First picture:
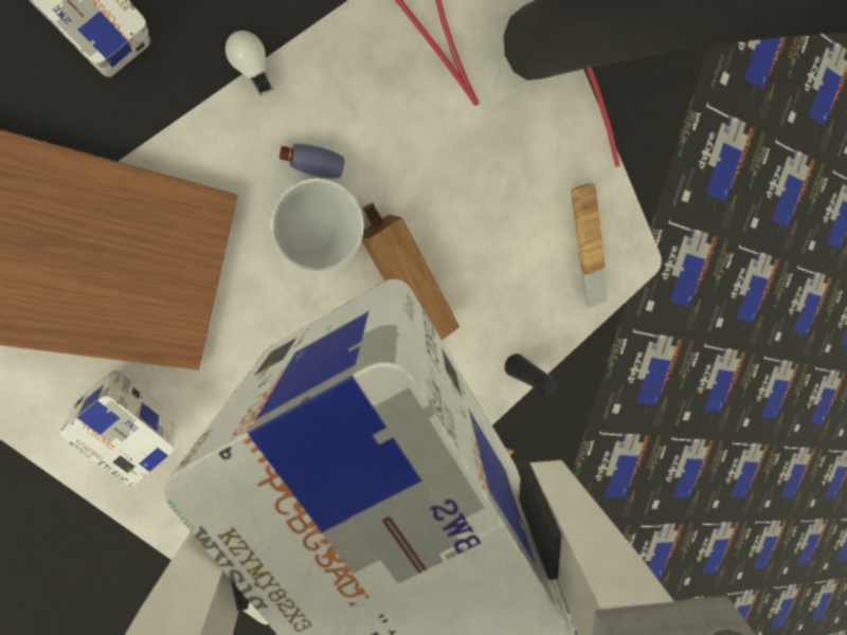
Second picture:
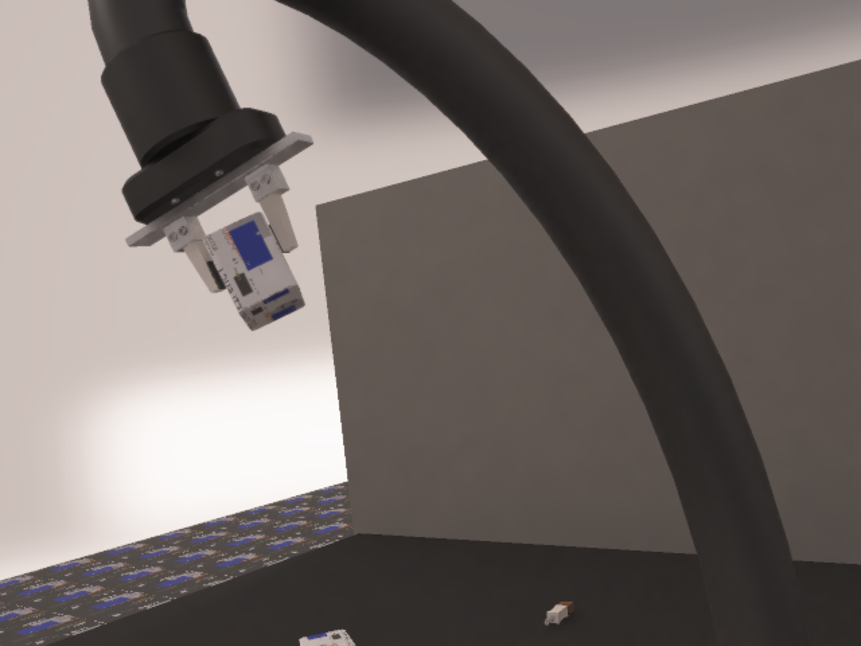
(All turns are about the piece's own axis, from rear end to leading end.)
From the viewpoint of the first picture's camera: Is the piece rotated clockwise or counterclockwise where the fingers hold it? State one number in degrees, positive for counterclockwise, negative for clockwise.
27
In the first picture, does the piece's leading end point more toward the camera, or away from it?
away
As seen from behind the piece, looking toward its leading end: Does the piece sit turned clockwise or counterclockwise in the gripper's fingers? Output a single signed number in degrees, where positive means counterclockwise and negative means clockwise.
27
